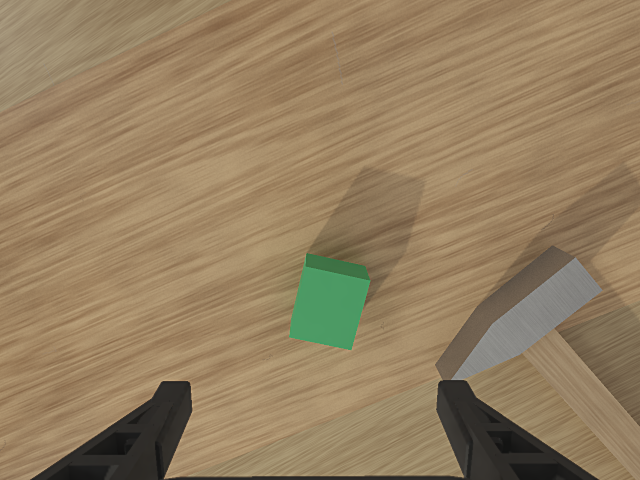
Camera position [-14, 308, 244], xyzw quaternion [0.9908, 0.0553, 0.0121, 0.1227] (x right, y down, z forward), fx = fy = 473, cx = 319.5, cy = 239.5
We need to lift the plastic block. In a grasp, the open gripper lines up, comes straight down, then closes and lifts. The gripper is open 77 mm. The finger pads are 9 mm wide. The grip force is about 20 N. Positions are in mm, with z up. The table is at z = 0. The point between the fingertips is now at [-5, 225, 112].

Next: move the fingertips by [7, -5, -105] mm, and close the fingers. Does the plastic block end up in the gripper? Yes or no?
Yes

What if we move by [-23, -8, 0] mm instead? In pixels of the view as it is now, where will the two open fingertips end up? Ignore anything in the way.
[116, 413] and [359, 412]

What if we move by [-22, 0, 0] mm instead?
[121, 390] and [367, 389]

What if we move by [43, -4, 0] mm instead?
[326, 420] and [566, 419]

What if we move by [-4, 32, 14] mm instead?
[171, 319] and [456, 319]
